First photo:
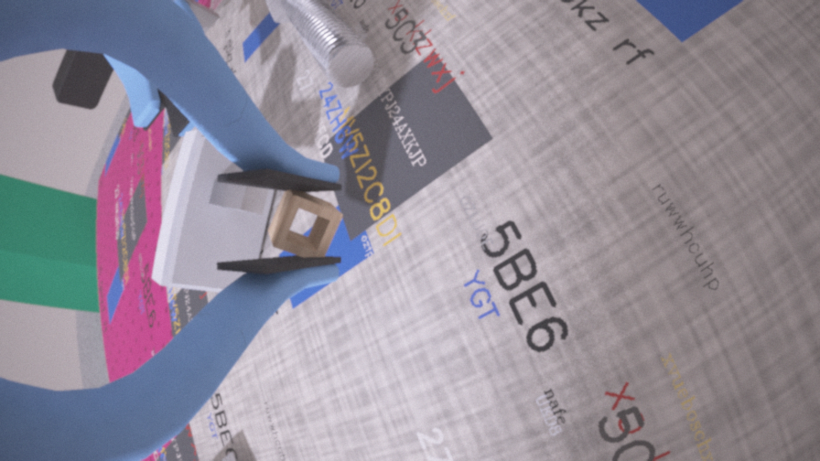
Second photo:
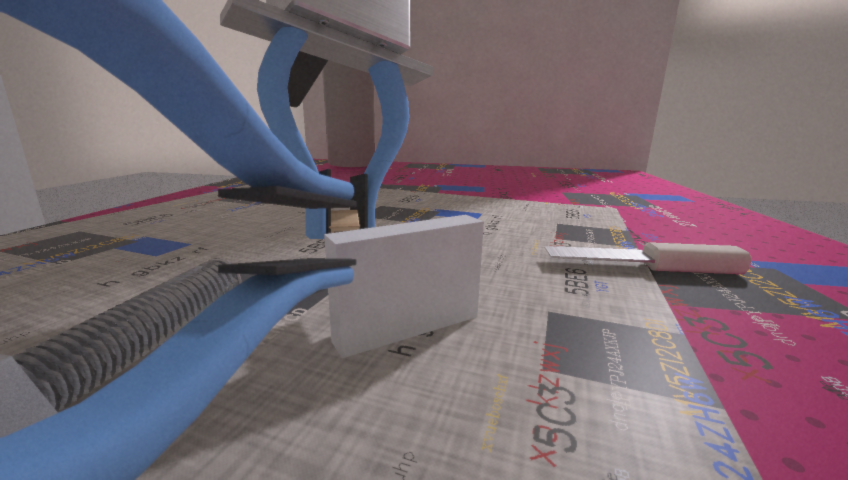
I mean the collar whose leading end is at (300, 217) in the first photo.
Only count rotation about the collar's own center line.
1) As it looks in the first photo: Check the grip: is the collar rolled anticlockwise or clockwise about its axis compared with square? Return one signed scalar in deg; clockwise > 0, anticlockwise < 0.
20.2
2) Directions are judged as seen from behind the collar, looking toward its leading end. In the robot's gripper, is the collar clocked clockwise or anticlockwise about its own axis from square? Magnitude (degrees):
20.2° clockwise
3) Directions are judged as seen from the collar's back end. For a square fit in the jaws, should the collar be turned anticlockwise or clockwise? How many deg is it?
20.2° anticlockwise
